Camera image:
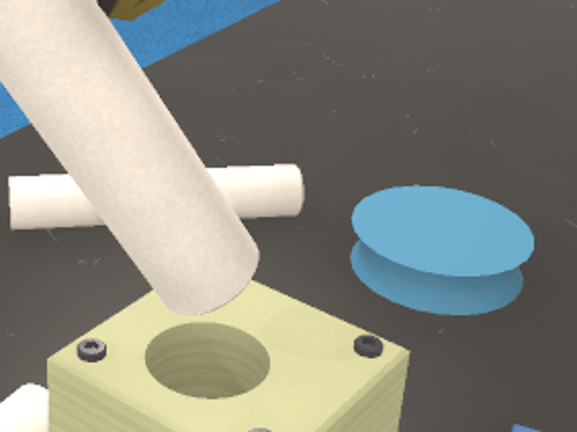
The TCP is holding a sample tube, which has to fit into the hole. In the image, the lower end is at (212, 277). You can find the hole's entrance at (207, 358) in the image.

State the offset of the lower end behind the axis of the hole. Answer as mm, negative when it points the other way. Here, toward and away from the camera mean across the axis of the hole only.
+1.7
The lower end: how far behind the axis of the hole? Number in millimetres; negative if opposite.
+1.7
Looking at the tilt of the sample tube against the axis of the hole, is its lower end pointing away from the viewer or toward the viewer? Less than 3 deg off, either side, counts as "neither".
Away
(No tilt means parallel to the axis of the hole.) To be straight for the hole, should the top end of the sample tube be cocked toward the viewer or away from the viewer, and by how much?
Away from the viewer, 9.9°
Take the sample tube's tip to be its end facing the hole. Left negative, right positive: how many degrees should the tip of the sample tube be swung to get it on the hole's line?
-30.4°
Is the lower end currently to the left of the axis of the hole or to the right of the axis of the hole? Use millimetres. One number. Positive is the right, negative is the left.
+0.1
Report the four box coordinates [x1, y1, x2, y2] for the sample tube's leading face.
[170, 241, 256, 314]
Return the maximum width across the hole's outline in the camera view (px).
126
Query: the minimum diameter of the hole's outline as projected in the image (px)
76
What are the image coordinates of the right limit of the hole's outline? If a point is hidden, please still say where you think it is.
(270, 363)
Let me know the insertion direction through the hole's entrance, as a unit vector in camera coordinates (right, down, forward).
[-0.03, 0.90, 0.44]
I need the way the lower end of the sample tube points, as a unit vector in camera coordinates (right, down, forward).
[0.49, 0.73, 0.48]
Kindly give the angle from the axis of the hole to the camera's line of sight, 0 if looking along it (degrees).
53.5
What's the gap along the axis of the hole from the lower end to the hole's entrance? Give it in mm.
15.7 mm
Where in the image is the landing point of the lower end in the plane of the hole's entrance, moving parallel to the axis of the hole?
(208, 352)
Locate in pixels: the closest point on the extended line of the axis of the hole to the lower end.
(211, 282)
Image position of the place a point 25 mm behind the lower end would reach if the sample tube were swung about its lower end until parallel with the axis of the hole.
(220, 145)
